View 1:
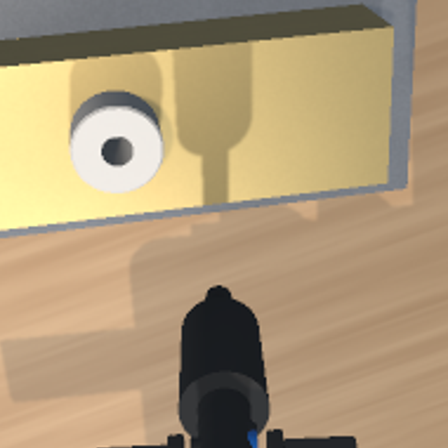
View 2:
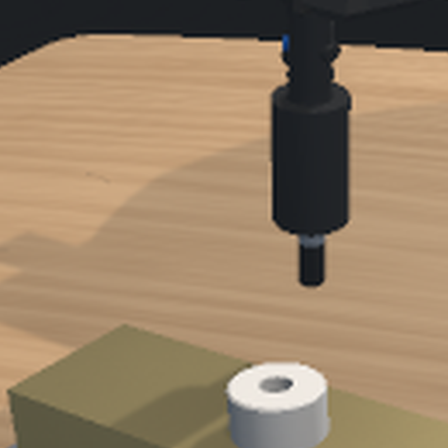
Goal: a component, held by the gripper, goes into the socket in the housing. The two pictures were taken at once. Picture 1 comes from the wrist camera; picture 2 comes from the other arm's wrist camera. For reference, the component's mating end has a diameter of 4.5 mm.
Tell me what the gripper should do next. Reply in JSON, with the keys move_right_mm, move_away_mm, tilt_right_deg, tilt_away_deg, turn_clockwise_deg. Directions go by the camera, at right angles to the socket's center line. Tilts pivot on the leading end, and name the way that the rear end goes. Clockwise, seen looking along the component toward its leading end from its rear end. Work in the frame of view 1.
{"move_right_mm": -11.1, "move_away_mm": -28.5, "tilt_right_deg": 6, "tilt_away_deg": 6, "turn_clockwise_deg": 0}
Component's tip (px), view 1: [218, 296]
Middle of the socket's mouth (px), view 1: [117, 151]
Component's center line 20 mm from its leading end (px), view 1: [221, 358]
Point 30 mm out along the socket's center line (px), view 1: [127, 241]
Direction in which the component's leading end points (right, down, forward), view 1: [-0.02, -0.39, 0.92]
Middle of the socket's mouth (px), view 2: [276, 384]
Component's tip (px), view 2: [311, 280]
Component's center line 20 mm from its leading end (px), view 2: [310, 173]
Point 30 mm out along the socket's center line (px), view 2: [263, 192]
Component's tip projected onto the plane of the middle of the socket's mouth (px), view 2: [312, 297]
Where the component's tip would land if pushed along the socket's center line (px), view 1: [215, 287]
